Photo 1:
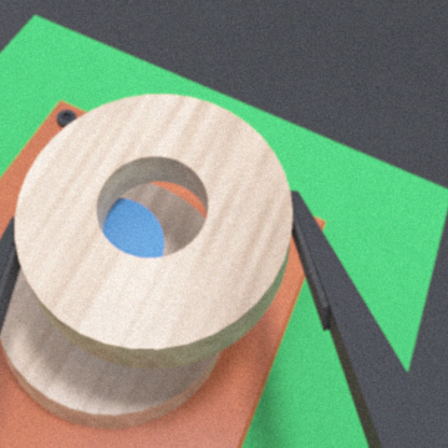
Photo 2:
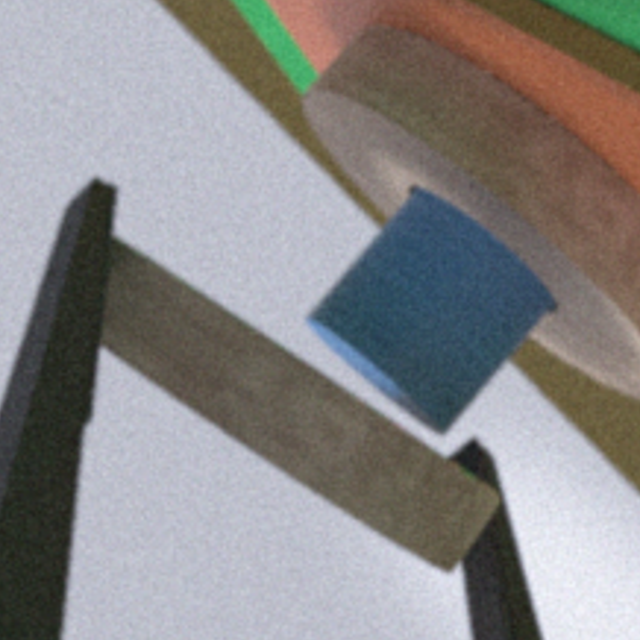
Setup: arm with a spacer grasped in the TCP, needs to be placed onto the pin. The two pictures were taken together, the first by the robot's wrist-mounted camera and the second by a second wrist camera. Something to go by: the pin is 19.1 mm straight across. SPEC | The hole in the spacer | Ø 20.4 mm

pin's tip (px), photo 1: (114, 241)
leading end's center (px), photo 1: (156, 229)
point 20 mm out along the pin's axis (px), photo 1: (115, 186)
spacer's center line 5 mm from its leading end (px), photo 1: (154, 215)
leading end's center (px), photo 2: (298, 360)
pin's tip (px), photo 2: (374, 377)
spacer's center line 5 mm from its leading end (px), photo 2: (270, 400)
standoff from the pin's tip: 4 mm
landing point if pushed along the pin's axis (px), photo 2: (323, 330)
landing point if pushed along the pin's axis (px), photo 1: (155, 239)

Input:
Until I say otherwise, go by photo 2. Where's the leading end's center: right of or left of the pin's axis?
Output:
left

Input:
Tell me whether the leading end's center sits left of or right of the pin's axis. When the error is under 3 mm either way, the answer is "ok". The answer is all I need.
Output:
left

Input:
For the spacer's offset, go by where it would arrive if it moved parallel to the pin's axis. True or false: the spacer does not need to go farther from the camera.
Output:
False

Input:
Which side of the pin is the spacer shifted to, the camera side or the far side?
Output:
The camera side, 3 mm.

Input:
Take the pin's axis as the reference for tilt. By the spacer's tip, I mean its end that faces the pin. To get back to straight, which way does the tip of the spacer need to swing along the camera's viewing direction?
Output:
Away from the camera

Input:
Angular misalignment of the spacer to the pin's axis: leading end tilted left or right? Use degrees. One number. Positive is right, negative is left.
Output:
-6

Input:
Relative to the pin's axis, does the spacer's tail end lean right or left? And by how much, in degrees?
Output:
right, 6 deg

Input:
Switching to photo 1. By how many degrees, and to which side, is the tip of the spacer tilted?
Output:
7° to the right

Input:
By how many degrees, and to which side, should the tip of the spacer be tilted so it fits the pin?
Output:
7° to the left
